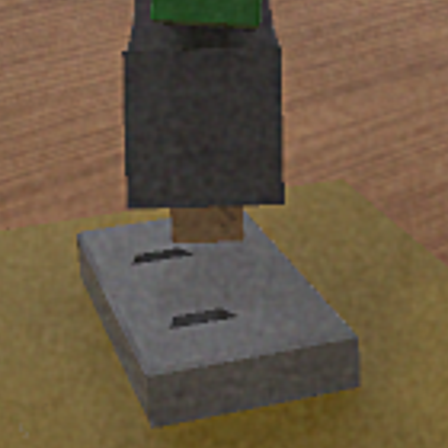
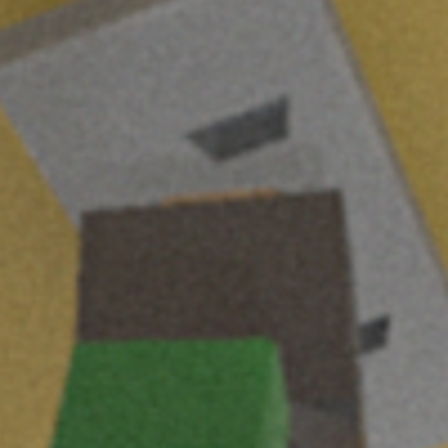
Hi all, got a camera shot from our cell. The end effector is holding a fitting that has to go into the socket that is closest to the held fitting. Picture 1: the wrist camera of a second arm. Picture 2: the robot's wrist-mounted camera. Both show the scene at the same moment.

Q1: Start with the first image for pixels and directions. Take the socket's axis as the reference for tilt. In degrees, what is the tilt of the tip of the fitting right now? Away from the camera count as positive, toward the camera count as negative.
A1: -15.2°
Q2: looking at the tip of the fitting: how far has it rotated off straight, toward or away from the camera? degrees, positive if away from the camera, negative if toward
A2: -15.2°
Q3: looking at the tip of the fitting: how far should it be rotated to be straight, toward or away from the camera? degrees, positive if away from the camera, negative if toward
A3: +15.2°
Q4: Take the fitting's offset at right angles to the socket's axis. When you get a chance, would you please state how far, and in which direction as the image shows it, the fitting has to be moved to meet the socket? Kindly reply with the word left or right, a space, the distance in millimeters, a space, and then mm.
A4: left 1.9 mm
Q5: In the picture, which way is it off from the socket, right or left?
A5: right
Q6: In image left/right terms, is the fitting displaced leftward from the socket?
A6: No
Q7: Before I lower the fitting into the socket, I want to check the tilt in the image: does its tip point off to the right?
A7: No
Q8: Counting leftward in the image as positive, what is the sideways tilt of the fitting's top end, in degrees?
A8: -2.0°
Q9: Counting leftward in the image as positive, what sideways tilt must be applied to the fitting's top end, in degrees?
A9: 2.0°
